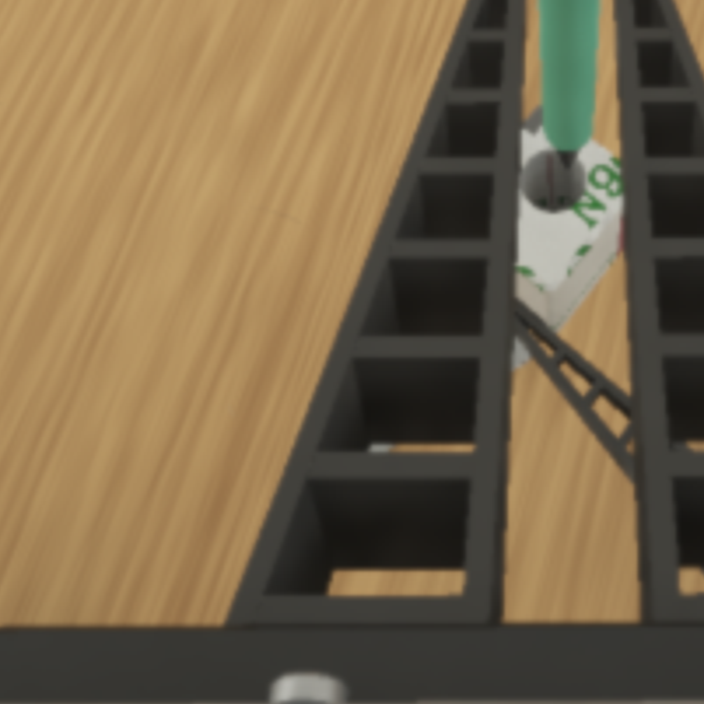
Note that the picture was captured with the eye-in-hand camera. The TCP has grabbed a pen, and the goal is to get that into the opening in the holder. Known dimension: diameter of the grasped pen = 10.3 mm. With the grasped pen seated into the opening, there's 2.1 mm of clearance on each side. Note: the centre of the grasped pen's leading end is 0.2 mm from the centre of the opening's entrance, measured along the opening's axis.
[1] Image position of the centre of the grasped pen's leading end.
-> (567, 168)

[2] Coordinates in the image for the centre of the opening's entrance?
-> (553, 180)

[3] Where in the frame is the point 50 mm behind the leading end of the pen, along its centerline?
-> (568, 60)

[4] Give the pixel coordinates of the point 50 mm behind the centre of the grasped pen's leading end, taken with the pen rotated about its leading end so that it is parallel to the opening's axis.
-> (567, 58)

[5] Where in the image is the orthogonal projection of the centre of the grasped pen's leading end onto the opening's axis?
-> (553, 179)

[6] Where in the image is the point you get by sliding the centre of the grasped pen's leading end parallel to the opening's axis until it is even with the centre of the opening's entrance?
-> (567, 168)

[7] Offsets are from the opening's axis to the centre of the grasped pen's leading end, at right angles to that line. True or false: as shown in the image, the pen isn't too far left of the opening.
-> True

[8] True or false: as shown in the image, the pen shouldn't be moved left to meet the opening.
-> False

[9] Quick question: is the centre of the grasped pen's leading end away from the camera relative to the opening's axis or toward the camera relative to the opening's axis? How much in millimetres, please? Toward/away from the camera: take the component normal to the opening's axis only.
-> Away, 3 mm

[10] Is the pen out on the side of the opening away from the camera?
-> Yes

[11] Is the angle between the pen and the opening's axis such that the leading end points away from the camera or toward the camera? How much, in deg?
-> 0 deg

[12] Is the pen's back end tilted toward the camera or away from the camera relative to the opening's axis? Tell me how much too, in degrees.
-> 0 deg

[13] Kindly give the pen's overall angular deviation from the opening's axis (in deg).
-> 1 deg
